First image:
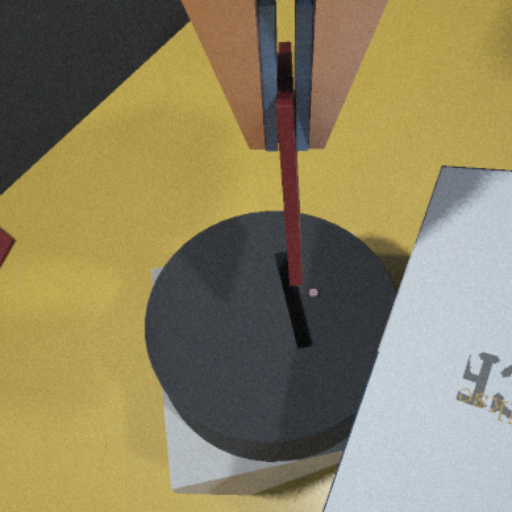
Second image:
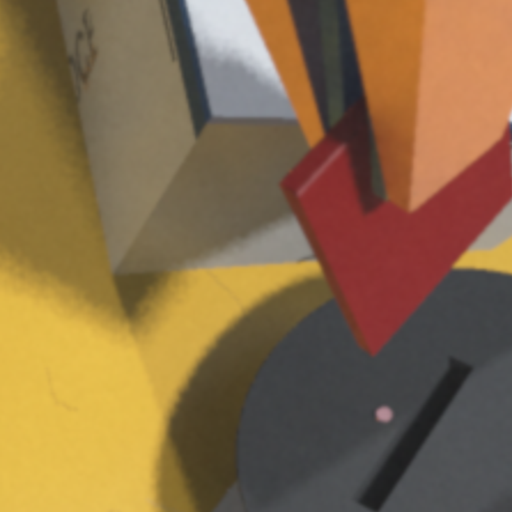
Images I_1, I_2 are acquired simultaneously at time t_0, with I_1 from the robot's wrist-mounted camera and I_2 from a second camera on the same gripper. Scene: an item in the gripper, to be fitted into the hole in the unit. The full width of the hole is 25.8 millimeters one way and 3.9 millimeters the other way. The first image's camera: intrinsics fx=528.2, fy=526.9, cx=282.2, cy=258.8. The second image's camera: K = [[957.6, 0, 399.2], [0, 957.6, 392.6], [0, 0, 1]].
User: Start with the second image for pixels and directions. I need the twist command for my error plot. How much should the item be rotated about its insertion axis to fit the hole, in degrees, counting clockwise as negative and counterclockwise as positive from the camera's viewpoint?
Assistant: 12°
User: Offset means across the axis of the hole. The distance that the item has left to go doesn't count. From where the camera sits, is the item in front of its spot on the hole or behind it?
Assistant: behind
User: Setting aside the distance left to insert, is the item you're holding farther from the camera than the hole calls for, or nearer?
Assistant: Farther
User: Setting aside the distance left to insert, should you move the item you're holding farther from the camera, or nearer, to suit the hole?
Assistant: Nearer
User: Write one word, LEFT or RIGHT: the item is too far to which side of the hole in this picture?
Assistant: RIGHT
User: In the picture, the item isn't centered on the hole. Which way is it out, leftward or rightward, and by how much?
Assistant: Rightward, 2.3 mm
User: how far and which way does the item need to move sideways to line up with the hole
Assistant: 2.3 mm left
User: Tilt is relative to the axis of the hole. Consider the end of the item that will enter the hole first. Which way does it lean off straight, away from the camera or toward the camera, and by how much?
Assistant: Away from the camera, 14°
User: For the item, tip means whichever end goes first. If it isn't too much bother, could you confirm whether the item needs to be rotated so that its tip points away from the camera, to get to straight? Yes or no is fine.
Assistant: No
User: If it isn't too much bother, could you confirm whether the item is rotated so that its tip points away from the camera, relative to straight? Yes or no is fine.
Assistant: Yes
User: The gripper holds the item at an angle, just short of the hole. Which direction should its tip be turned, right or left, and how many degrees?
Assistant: Left, 8 degrees
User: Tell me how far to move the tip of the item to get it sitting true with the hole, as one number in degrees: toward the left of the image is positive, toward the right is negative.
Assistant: 8°
